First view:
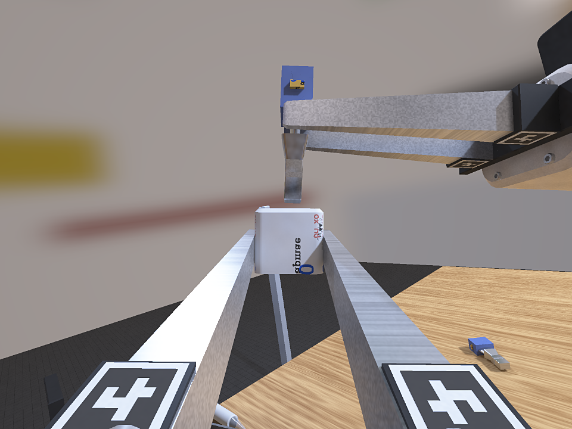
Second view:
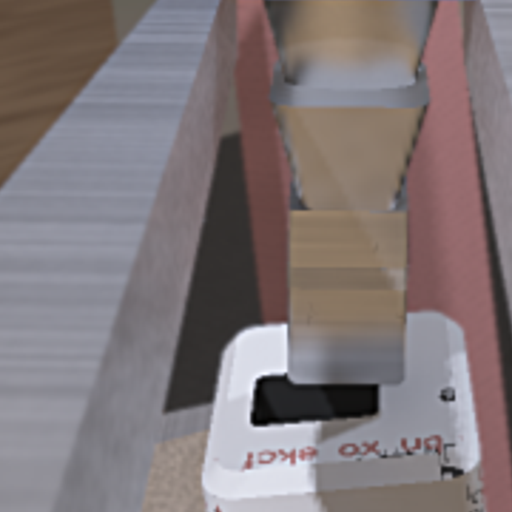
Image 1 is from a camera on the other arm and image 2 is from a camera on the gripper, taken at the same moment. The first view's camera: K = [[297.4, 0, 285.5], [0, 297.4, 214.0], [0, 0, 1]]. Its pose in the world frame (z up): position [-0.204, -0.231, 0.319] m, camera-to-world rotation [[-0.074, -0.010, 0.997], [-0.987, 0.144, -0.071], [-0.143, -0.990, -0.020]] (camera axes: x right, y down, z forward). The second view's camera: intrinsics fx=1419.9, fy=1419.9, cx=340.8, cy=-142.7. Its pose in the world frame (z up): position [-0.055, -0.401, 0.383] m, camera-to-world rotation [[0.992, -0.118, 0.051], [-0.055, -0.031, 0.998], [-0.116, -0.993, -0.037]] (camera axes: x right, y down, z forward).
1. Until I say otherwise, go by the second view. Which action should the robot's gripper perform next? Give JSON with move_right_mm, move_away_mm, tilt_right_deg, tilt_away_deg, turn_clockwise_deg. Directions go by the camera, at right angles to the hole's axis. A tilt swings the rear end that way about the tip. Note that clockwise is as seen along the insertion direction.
{"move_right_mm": -3.8, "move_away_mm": 0.3, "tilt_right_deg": -7, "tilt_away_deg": 2, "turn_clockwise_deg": 0}

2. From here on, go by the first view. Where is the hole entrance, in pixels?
[292, 208]

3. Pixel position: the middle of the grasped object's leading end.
[292, 201]

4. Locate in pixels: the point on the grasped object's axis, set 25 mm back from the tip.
[294, 154]

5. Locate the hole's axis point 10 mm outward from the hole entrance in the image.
[292, 188]

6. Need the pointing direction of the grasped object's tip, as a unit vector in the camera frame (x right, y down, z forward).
[-0.04, 0.99, -0.11]

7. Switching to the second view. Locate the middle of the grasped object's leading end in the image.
[346, 362]

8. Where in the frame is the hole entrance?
[315, 395]

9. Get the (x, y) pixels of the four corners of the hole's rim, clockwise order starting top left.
[255, 375], [378, 364], [379, 415], [248, 427]

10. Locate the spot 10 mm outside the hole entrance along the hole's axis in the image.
[305, 312]

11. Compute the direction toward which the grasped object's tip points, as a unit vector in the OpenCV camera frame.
[-0.01, 0.98, 0.22]

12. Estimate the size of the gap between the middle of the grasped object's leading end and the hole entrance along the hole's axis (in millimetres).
3.6

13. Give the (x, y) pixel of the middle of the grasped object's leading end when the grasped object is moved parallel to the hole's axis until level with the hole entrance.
[350, 392]

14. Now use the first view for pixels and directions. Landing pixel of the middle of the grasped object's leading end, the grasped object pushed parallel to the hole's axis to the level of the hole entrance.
[292, 208]
